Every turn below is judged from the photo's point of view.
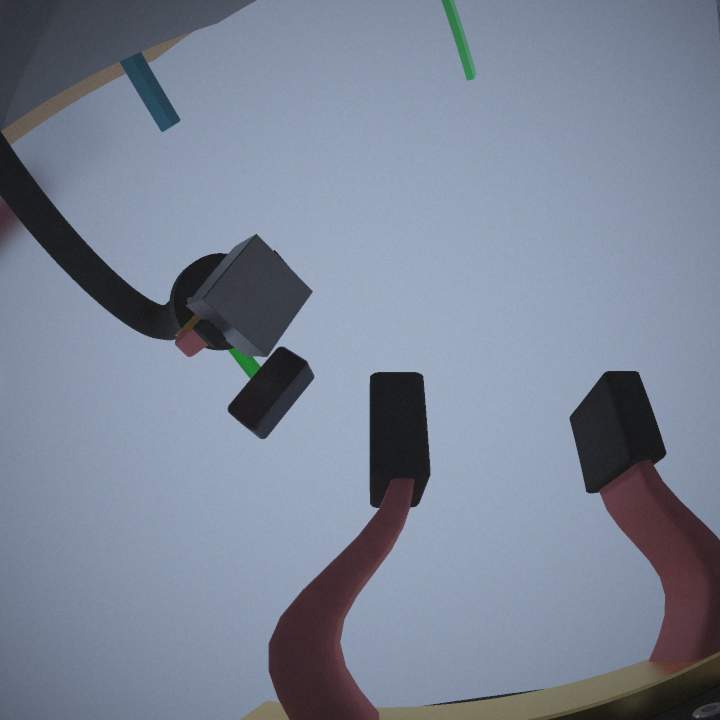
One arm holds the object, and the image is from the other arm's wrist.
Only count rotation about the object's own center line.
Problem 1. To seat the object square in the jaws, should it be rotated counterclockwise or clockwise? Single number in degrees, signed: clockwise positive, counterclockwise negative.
5
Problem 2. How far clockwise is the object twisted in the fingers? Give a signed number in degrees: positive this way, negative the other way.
-5
